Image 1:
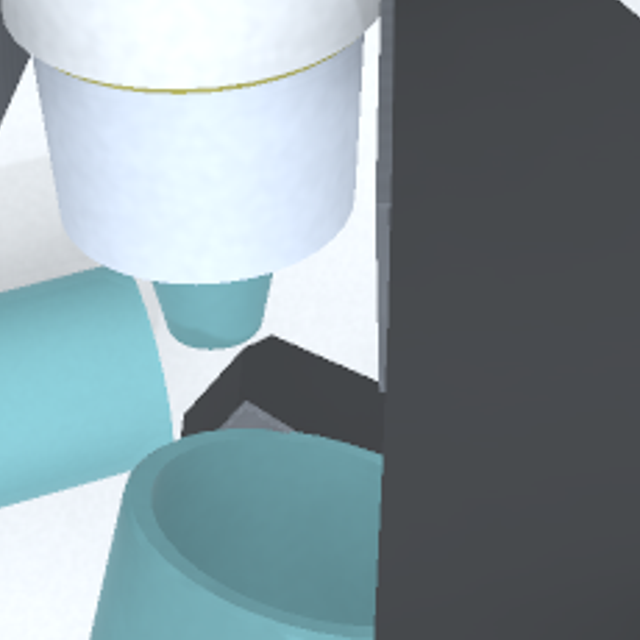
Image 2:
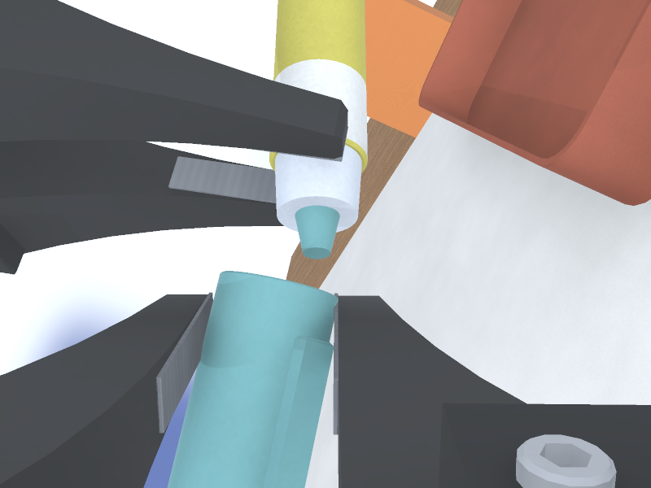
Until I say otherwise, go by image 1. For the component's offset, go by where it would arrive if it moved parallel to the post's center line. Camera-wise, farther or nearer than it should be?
Nearer

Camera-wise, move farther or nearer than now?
Farther

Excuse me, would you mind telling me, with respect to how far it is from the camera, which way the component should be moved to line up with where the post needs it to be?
Farther from the camera

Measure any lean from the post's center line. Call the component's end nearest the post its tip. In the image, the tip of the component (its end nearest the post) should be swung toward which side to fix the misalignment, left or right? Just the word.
left

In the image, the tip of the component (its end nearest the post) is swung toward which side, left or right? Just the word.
right

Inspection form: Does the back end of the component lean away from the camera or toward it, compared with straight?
The back end leans 11° toward the camera.

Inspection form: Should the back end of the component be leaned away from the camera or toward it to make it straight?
The back end should be leaned 11° away from the camera.

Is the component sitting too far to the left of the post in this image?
No

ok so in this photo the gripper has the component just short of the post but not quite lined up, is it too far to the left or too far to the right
too far to the right

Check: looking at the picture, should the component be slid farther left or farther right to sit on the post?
Farther left
